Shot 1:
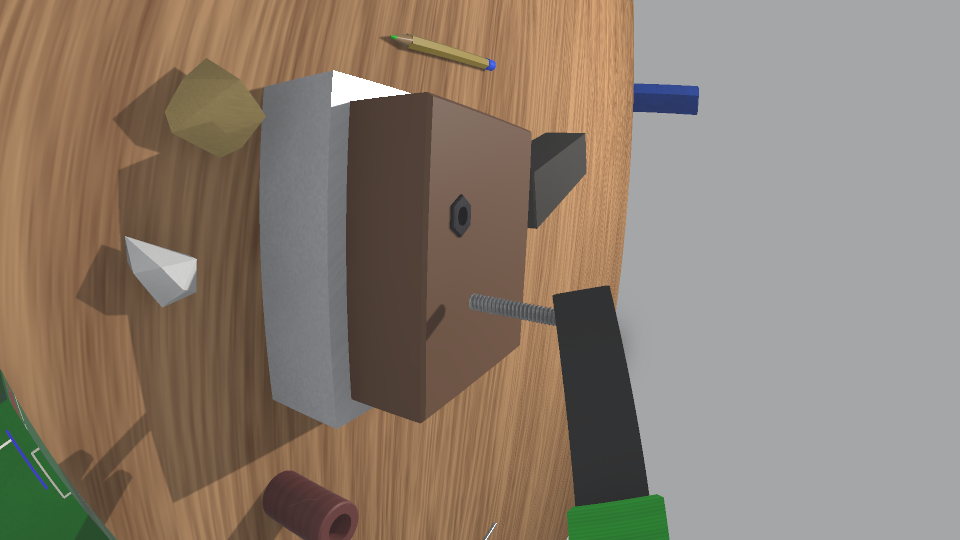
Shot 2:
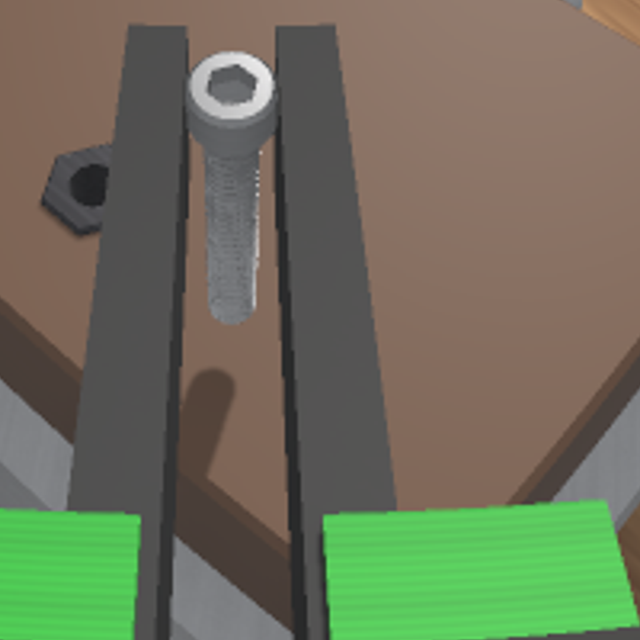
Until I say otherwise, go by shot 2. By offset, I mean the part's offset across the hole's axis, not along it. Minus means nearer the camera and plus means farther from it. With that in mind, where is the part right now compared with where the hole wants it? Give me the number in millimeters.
-20 mm
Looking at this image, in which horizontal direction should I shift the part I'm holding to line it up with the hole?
To the left.
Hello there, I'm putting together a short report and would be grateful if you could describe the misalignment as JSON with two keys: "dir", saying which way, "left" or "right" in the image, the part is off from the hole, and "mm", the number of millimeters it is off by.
{"dir": "right", "mm": 13}
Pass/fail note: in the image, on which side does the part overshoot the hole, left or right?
Right
